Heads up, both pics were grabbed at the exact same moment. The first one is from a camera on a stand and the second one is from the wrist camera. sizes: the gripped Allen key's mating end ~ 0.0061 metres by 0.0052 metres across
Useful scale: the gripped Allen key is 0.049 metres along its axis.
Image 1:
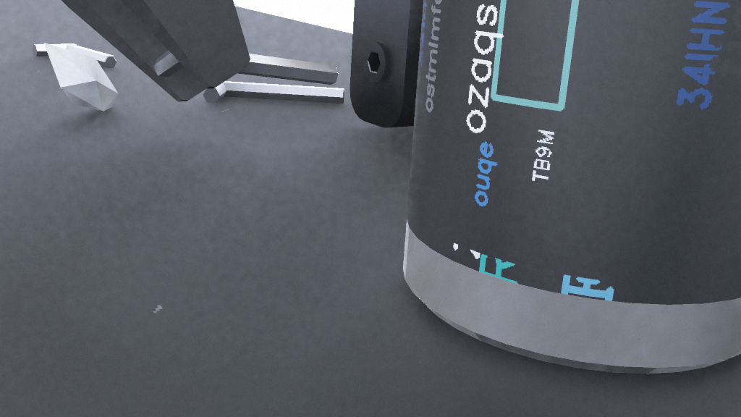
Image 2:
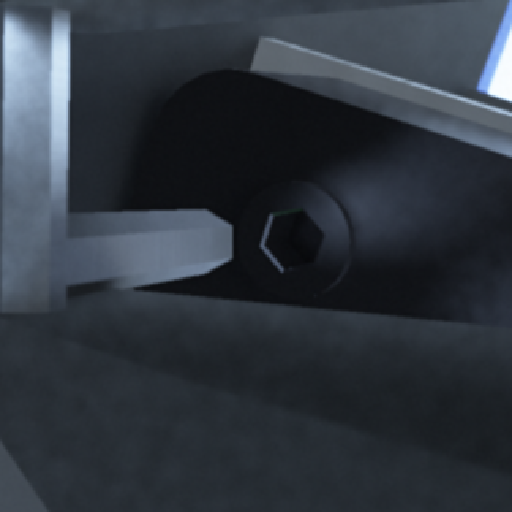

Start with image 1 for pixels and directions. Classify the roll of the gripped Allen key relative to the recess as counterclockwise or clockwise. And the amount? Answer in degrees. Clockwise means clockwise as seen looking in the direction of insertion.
19 degrees counterclockwise
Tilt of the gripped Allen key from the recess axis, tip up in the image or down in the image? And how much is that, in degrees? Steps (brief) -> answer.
Tip at (334, 75)
30 mm back along its center line: (238, 63)
If it were straight, that would be at (241, 77)
The difference has a component of 14.9 px up in the image
At about 3.67 px/mm, that's 14.9 / 3.67 = 4.1 mm
Its rear end leans asin(4.1 / 30) = 8° that way, so its tip points down in the image
=> 8 degrees down
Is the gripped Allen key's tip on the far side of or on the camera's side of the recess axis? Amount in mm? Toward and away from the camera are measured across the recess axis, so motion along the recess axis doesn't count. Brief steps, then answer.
Image 1: tip at (334, 75), recess at (373, 62)
Image 2: tip at (206, 241), recess at (292, 240)
Let g be the gap along the axis, d the offset away from image 1's camera, and s the offset downward in image 1
s ≈ 3.5 mm
In image 1 it looks 11.9 mm out along the axis: 0.82 g + 0.57 d - 0.01 s = 11.9
In image 2 it looks -1.7 mm across the axis (down is positive): -0.91 d - 0.41 s = -1.7
Solving: g = 14.4 mm, d = 0.3 mm
=> 0.3 mm to the far side
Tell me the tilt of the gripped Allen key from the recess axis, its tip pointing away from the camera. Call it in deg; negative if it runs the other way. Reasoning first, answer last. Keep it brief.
If it were straight, the gripped Allen key would be seen about 58° from end-on
It's seen about 63° from end-on
Its rear end leans 63 - 58 = 5° away from the camera, so its tip points towards the camera
=> -5
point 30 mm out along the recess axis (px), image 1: (287, 63)
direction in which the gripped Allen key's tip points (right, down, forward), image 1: [0.86, 0.03, 0.51]
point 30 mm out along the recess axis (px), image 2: (169, 267)
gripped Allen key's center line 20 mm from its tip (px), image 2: (143, 248)
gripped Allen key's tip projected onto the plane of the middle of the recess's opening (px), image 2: (260, 230)
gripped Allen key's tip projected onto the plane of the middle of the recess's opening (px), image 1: (373, 74)
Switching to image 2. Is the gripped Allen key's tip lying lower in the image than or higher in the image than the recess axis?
higher
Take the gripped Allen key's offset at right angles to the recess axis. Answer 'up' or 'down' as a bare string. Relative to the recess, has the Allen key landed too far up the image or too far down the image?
up
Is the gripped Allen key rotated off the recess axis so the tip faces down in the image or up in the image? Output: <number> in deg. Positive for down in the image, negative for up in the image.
1
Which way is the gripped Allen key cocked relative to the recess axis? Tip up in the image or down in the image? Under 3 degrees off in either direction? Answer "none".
none
